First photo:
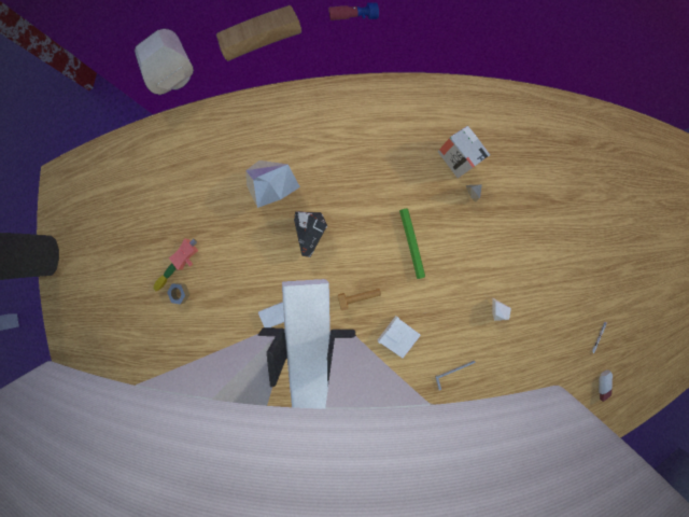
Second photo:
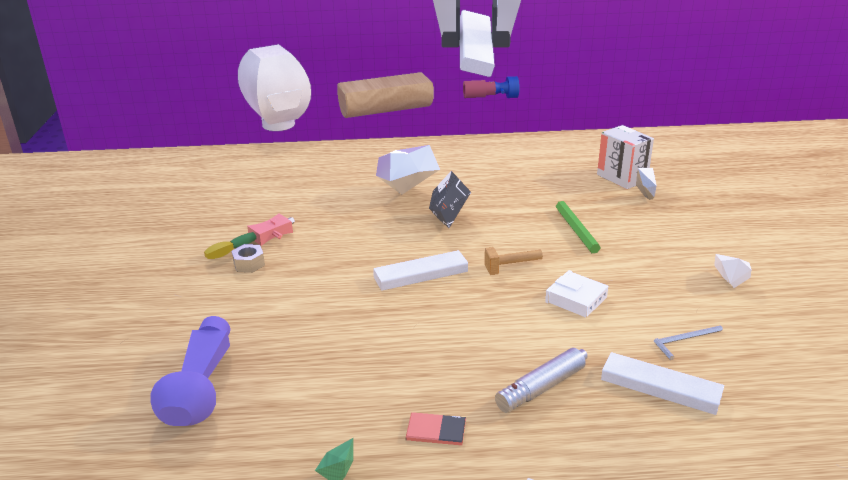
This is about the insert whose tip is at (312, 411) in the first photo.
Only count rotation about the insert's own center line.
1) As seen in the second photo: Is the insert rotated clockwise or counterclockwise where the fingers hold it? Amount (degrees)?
15.3° clockwise

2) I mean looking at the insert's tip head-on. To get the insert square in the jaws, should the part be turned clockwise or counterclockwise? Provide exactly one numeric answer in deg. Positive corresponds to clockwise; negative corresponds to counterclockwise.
-15.3

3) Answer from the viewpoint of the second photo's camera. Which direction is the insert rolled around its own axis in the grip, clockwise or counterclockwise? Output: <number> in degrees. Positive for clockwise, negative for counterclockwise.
15.3
